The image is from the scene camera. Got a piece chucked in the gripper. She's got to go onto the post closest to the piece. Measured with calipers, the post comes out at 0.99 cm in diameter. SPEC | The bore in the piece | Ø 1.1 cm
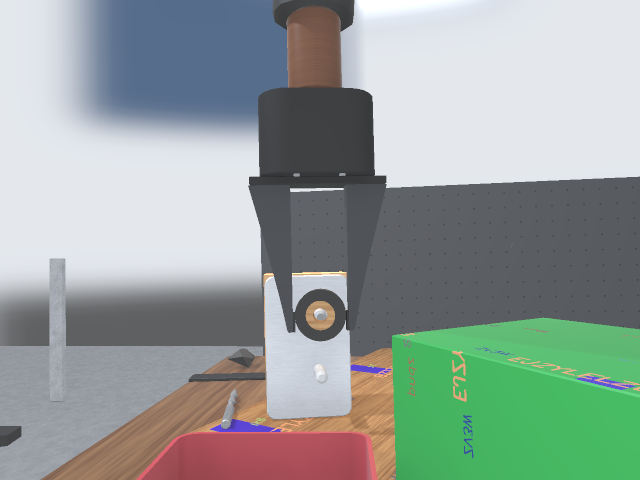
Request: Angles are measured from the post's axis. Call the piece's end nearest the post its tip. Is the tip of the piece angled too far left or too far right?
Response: Too far right
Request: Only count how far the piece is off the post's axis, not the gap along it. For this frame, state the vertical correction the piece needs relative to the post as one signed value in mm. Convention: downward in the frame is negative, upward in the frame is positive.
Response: -3.3 mm
